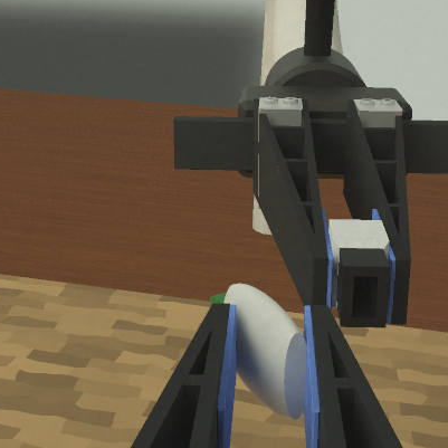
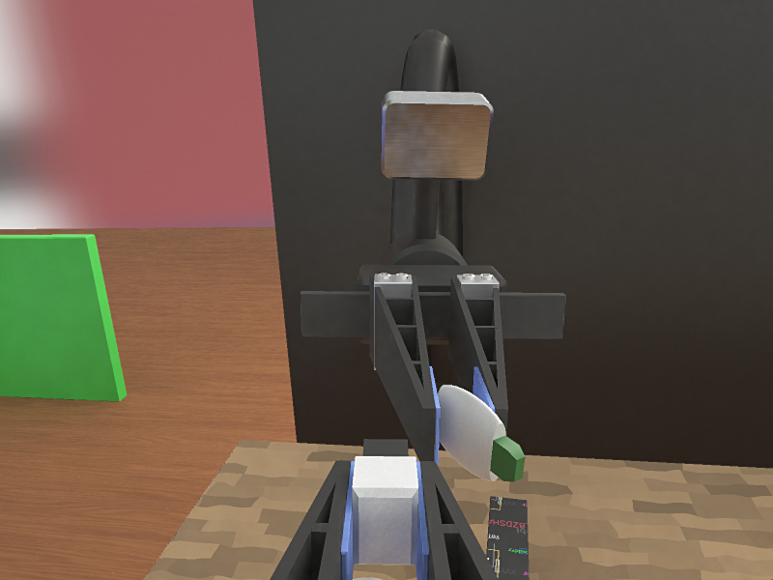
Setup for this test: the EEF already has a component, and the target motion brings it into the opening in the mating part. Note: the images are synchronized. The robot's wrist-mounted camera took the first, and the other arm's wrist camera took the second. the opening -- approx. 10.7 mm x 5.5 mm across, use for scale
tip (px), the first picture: [216, 308]
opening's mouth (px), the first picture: [364, 297]
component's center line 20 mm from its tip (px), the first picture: [262, 347]
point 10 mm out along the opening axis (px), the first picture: [370, 321]
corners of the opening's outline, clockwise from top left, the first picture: [354, 276], [378, 276], [375, 317], [351, 317]
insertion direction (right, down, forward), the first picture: [0.01, -0.26, 0.97]
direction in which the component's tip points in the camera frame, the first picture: [-0.54, -0.15, 0.83]
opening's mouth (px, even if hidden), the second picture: [385, 467]
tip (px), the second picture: [519, 469]
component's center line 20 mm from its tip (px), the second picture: [468, 431]
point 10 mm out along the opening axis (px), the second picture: [385, 447]
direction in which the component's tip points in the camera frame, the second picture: [0.54, 0.28, -0.79]
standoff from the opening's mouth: 2.8 mm
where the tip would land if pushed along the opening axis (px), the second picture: [522, 475]
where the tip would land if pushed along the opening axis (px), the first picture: [217, 301]
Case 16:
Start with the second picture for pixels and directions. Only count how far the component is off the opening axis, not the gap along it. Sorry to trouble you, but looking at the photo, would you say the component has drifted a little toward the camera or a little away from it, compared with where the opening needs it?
away
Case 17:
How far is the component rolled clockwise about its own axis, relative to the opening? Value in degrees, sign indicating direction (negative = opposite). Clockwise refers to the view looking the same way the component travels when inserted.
0
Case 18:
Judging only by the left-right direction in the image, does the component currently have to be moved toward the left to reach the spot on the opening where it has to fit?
Yes
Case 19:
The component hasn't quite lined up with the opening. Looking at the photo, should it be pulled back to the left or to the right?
It should be pulled back to the left.
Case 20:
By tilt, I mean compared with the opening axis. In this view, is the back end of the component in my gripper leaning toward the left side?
Yes
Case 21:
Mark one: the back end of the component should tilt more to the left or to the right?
right
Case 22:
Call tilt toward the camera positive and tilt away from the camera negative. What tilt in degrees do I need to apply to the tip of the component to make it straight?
+13°
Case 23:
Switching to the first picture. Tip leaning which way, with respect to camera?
Away from the camera.
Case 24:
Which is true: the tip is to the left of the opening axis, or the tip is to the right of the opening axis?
left
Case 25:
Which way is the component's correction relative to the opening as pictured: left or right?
Right
